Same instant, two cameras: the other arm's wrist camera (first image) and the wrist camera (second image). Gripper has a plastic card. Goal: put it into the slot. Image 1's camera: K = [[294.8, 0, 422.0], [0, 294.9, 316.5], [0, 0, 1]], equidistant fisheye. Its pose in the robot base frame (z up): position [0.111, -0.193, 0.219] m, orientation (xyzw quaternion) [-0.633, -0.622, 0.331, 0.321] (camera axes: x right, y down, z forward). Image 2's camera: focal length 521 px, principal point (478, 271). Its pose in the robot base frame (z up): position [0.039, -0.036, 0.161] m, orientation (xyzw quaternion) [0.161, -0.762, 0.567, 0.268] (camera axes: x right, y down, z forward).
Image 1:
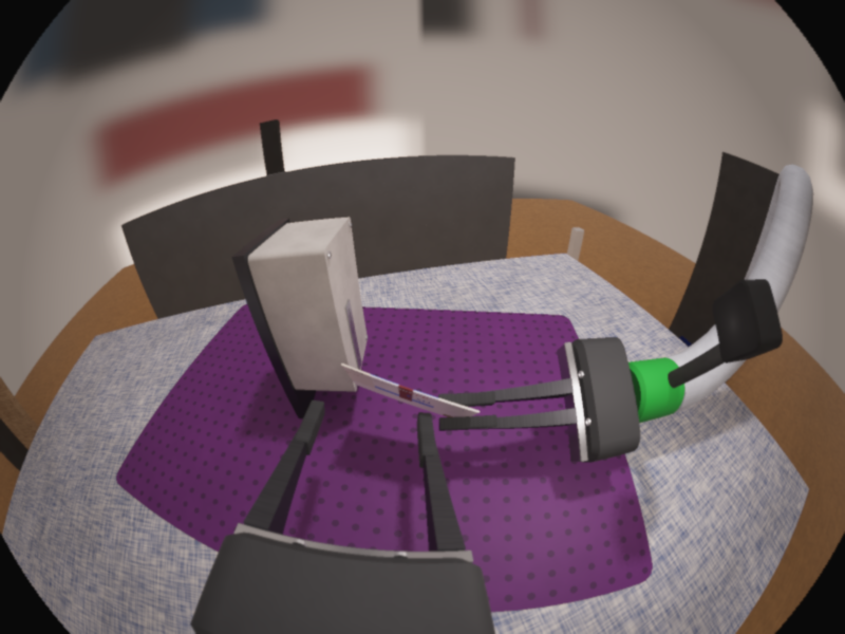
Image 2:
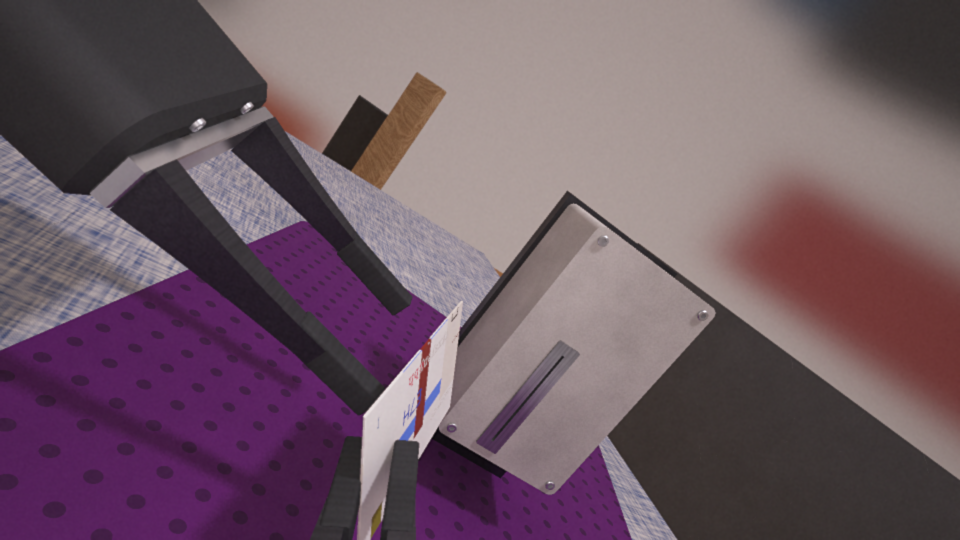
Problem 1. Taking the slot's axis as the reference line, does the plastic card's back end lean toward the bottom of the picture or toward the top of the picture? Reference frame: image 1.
down

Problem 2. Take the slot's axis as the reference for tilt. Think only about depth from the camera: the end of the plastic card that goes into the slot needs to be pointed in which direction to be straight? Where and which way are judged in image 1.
Toward the camera

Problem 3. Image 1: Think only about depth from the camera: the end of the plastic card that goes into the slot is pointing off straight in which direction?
Away from the camera

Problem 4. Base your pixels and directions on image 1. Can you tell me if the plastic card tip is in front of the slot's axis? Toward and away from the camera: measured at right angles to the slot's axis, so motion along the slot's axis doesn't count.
yes

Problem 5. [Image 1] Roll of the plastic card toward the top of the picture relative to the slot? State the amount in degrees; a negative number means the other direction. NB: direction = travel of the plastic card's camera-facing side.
-29

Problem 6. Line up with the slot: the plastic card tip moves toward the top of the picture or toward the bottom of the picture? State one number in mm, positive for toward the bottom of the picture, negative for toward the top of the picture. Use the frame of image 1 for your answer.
-27.5
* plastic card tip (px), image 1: (349, 375)
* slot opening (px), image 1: (354, 337)
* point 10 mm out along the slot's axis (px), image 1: (366, 337)
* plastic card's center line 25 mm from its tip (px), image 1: (383, 387)
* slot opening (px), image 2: (526, 399)
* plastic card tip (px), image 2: (455, 356)
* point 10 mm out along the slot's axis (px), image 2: (530, 411)
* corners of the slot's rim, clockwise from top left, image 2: (560, 357), (563, 358), (494, 440), (492, 438)
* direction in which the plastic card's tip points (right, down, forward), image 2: [0.28, -0.32, 0.90]
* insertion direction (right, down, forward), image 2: [-0.06, -0.31, 0.95]
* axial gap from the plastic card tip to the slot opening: 3.4 mm
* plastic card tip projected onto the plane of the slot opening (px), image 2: (455, 352)
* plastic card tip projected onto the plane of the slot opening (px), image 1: (344, 375)
